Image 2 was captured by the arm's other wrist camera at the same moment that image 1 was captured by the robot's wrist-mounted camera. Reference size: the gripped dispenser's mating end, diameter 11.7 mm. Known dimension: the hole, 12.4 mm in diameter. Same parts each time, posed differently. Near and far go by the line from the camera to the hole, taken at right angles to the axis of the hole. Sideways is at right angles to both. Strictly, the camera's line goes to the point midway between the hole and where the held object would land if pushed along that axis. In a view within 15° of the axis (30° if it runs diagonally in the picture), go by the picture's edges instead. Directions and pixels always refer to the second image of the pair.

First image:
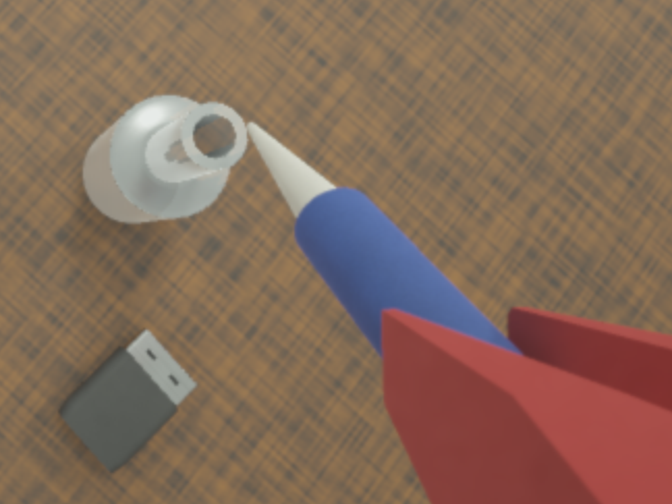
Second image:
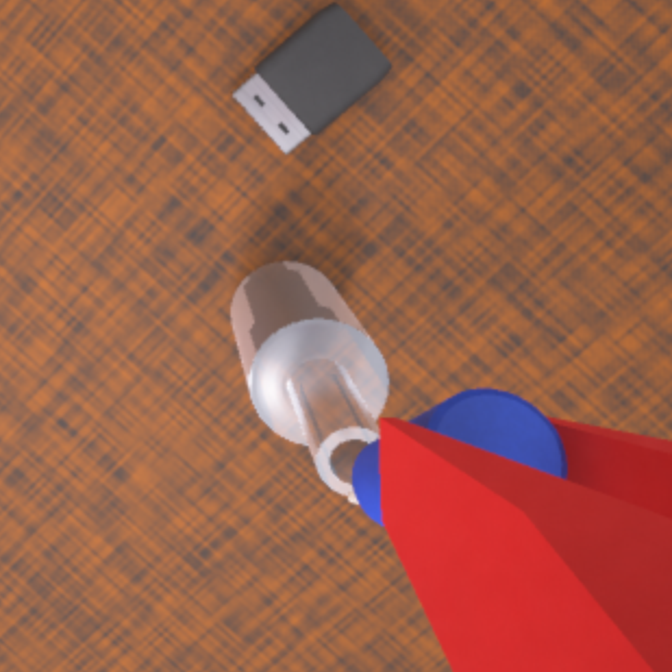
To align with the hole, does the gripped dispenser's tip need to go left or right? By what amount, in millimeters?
right, 4 mm
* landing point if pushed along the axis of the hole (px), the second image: [337, 461]

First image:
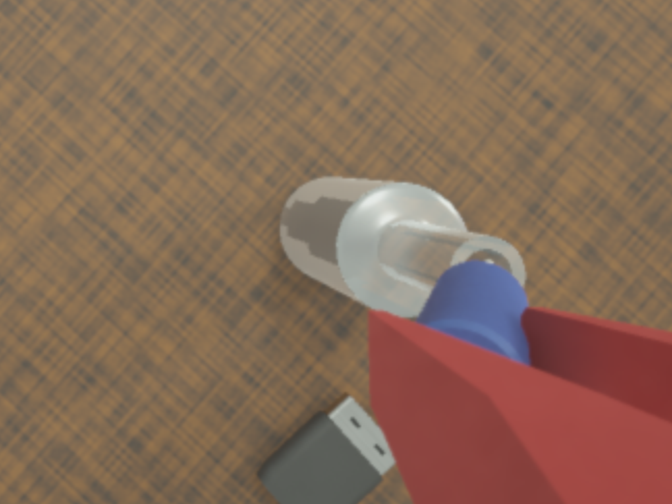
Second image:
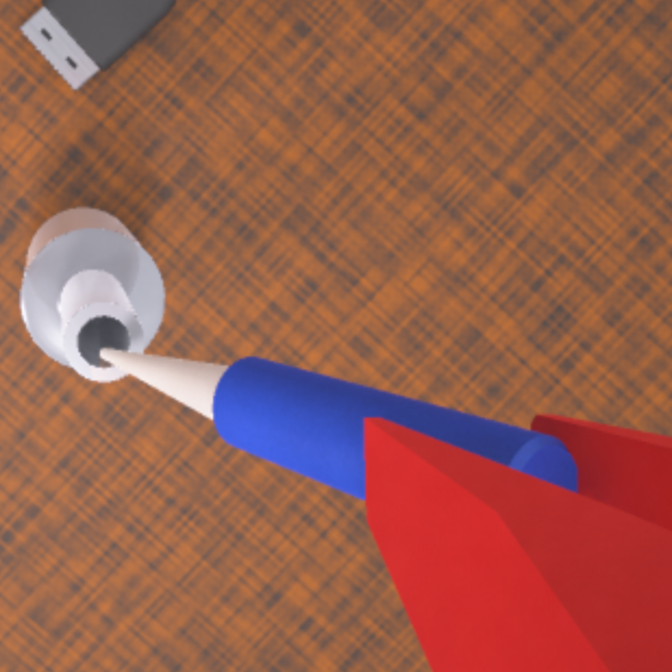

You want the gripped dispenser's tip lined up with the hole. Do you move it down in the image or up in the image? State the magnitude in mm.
up, 2 mm

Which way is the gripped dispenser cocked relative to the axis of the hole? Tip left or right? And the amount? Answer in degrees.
left, 29.0°

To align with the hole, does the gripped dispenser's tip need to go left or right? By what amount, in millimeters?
0 mm
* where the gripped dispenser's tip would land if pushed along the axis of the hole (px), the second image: [103, 352]

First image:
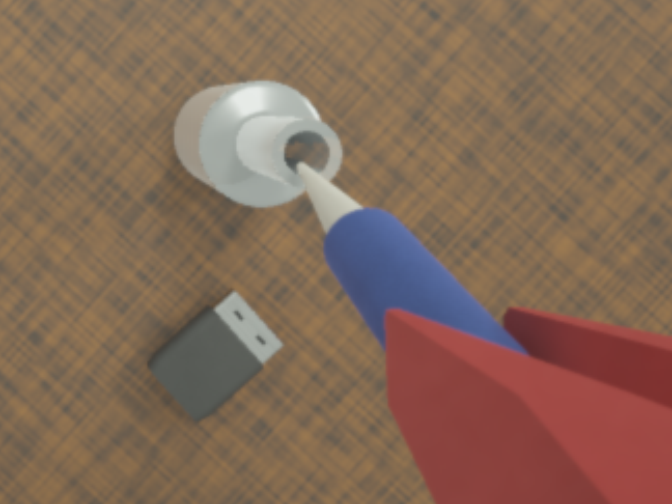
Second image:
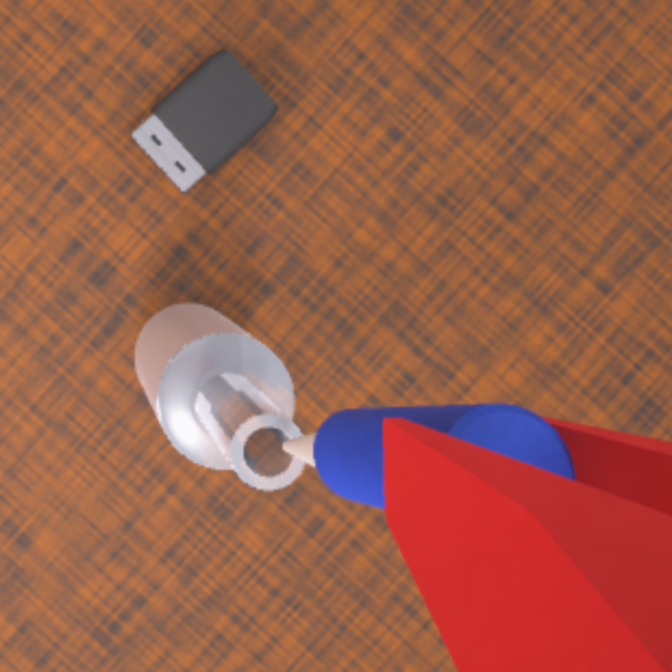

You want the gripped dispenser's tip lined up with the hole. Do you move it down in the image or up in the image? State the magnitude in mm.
down, 3 mm

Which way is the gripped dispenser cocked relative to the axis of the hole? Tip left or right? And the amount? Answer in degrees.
left, 0.3°

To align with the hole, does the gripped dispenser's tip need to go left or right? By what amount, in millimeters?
left, 3 mm
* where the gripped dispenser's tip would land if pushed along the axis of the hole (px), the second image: [280, 439]

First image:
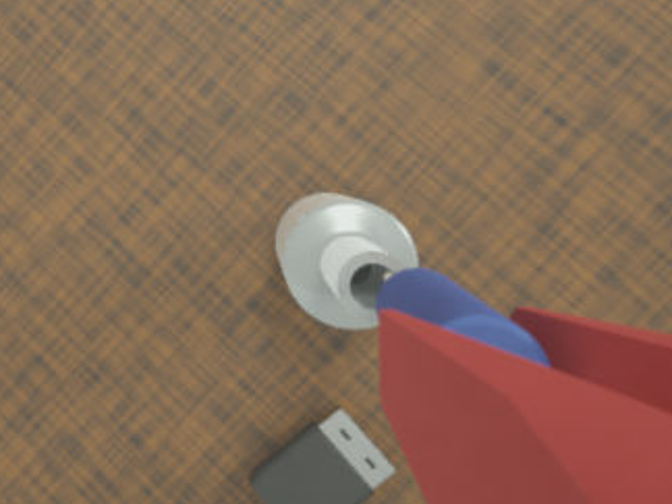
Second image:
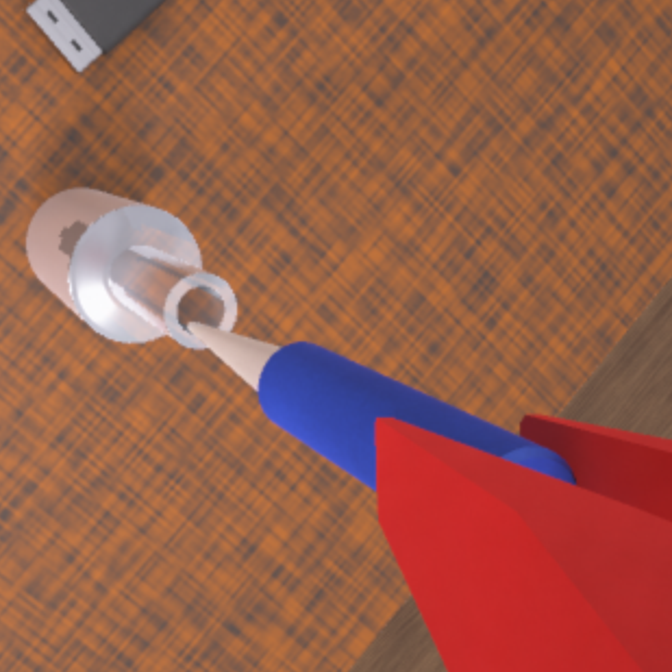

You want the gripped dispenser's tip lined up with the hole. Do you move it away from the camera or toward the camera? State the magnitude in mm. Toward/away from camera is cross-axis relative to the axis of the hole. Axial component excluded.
away, 1 mm

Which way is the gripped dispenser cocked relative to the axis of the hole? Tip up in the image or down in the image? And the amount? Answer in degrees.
down, 1.4°

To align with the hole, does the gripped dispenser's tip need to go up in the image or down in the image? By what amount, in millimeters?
up, 4 mm
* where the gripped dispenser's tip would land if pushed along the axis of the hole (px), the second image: [188, 323]

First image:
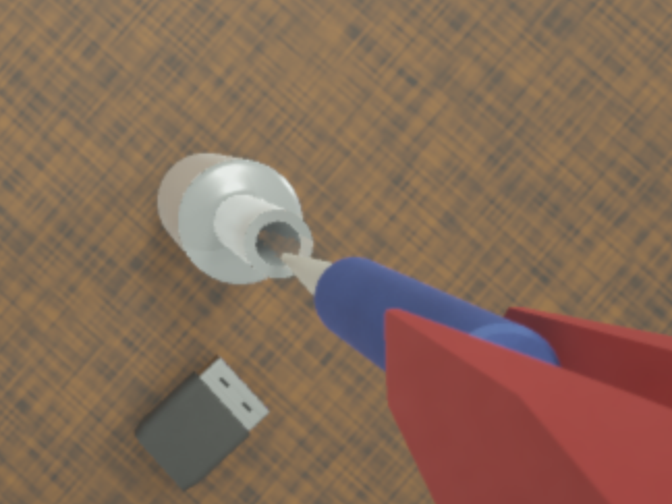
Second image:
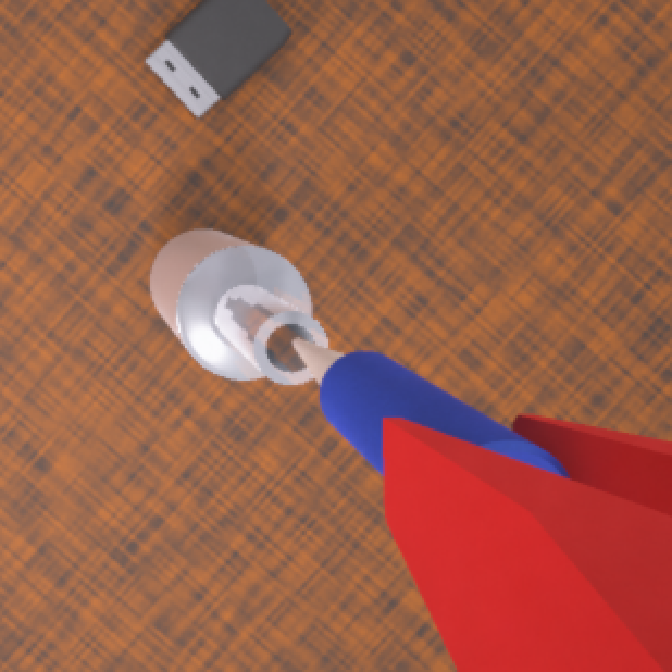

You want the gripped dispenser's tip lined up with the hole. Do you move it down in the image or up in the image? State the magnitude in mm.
down, 3 mm

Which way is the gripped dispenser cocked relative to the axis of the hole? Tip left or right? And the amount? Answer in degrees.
right, 1.7°

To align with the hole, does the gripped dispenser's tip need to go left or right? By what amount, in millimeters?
0 mm
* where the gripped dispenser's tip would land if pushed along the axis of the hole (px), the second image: [289, 337]
